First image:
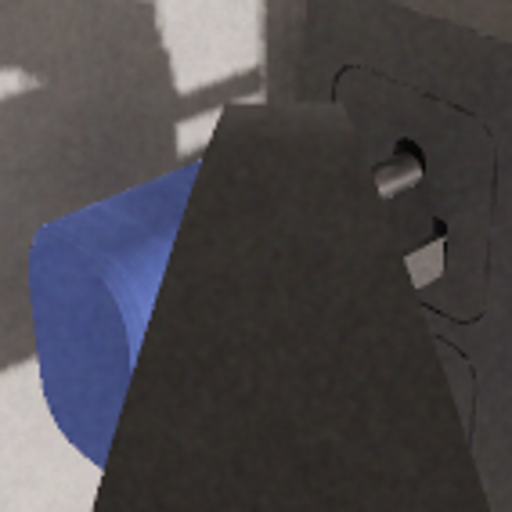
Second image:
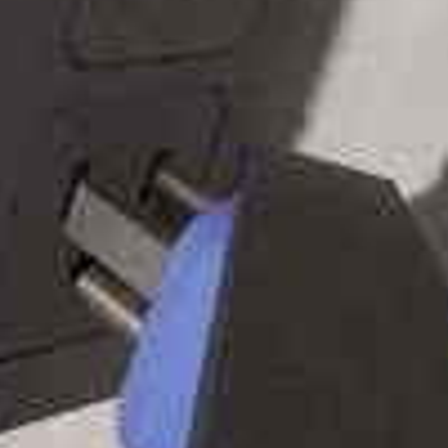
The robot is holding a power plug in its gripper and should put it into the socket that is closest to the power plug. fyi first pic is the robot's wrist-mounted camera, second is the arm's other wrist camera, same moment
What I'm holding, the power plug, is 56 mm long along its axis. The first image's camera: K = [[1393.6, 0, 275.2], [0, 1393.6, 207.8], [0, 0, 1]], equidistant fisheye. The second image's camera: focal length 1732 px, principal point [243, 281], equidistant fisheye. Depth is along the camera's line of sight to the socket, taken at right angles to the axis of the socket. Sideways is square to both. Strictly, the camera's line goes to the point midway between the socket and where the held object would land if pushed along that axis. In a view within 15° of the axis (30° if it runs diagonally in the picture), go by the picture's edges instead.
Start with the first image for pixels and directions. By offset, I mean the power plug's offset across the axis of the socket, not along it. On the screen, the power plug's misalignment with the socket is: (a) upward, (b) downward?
(b) downward
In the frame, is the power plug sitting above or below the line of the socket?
Below
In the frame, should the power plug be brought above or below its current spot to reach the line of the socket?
Above
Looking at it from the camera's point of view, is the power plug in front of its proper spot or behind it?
front
